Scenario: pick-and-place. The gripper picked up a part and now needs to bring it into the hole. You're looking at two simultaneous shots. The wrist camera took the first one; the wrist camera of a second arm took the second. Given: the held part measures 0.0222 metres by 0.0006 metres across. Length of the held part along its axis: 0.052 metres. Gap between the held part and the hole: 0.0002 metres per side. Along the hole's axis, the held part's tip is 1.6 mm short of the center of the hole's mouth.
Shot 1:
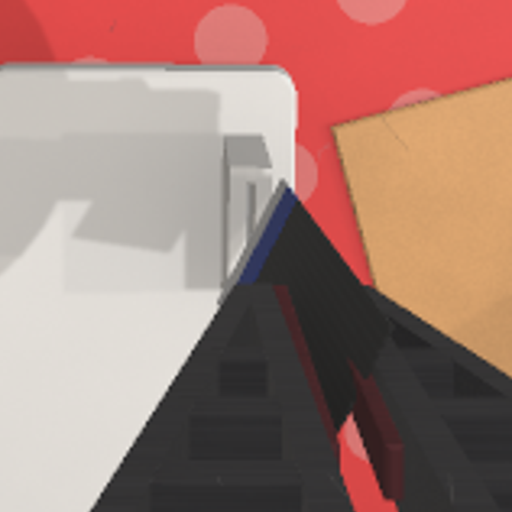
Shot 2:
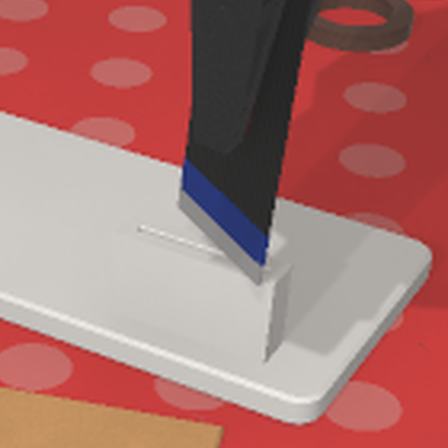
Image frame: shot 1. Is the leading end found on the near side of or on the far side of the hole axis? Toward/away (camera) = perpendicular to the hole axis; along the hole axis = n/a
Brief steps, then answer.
Shot 1: leading end at [250, 240], hole at [249, 252]
Shot 2: leading end at [218, 245], hole at [202, 248]
Let g be the gap along the axis, d the offset away from shot 1's camera, and s the offset to the right in shot 1
s ≈ 0.5 mm
In shot 1 it looks -1.7 mm out along the axis: 0.45 g + 0.89 d = -1.7
In shot 2 it looks 0.7 mm out along the axis: 0.84 g + 0.11 d - 0.53 s = 0.7
Solving: g = 1.5 mm, d = -2.7 mm
=> near side
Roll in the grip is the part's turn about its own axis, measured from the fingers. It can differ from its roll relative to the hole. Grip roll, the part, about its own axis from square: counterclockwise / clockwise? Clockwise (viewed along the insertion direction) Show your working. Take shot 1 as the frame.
Across its leading end, its midline runs from [219, 300] to [282, 180]
Square in the fingers, that would run from [250, 307] to [251, 173]
So it's rolled about 28° clockwise
=> clockwise
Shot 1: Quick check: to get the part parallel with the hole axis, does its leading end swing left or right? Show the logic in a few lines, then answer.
Leading end at [250, 240]
50 mm back along its center line: [341, 409]
If it were straight, that would be at [294, 449]
The difference has a component of 53.5 px right
At about 9.14 px/mm, that's 53.5 / 9.14 = 5.9 mm
Its back end leans asin(5.9 / 50) = 7° that way, so its leading end points left
=> right
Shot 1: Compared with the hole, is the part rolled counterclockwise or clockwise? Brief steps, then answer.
Across its leading end, its midline runs from [219, 300] to [282, 180]
Matched to the hole, that would run from [250, 307] to [250, 173]
So it's rolled about 28° clockwise
=> clockwise
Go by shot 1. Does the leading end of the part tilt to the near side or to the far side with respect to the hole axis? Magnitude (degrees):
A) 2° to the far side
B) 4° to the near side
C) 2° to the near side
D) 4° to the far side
D
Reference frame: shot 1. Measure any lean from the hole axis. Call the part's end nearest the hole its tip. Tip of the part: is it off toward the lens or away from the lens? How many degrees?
Away from the lens, 4°
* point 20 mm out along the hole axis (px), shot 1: [263, 318]
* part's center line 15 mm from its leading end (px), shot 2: [230, 170]
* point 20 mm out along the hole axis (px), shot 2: [212, 138]
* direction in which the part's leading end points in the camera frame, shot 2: [-0.04, 0.70, 0.72]
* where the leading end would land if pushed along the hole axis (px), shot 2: [217, 253]
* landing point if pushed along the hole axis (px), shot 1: [249, 236]
